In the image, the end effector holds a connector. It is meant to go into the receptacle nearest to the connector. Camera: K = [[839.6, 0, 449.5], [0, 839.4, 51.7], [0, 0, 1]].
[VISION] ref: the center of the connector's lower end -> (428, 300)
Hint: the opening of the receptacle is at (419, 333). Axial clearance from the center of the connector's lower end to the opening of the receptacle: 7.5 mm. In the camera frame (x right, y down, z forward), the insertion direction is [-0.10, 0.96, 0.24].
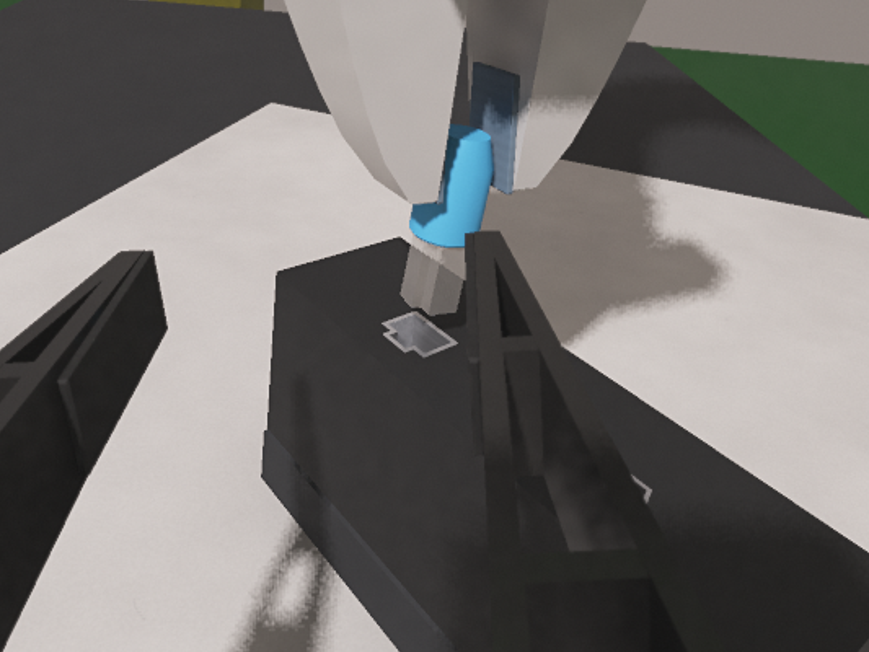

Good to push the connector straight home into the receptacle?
Not yet. Tilt the connector's back end 5.6° left and 3.0° closer to the camera, pivoting on its bottom. Turn it 11.2° counterclockwise, as seen from its back end. Move the connector 1 mm left and 1 mm closer to the camera. Then guide it straight in.
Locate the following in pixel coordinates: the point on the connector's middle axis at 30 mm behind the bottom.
(458, 164)
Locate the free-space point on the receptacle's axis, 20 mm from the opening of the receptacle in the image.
(428, 246)
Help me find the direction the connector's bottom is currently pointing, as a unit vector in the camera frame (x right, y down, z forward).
[-0.20, 0.96, 0.19]
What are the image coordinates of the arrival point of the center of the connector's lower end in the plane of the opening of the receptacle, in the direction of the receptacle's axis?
(425, 332)
